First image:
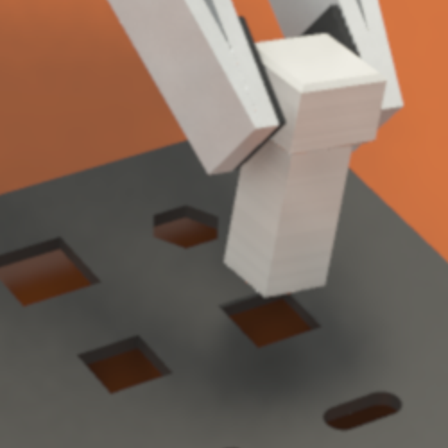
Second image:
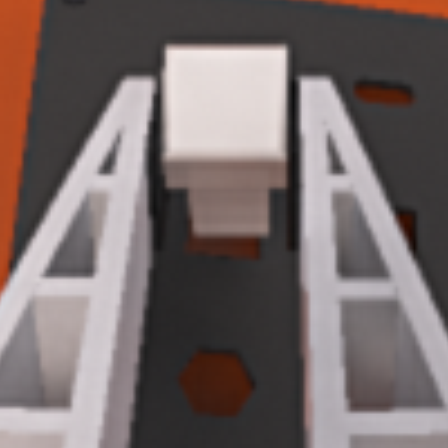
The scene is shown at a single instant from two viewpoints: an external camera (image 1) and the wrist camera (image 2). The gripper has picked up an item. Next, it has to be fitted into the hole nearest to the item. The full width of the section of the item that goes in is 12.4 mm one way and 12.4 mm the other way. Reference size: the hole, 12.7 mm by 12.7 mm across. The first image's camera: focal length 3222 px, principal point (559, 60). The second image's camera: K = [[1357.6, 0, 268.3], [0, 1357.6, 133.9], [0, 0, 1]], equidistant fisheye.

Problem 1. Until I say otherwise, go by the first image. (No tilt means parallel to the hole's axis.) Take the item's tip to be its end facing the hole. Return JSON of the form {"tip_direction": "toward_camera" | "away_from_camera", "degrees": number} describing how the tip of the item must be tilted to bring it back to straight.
{"tip_direction": "away_from_camera", "degrees": 9}

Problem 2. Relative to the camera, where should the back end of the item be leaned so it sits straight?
Toward the camera

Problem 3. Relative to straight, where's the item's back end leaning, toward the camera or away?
It's leaning away from the camera.

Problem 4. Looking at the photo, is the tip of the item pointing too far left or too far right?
It's pointing too far left.
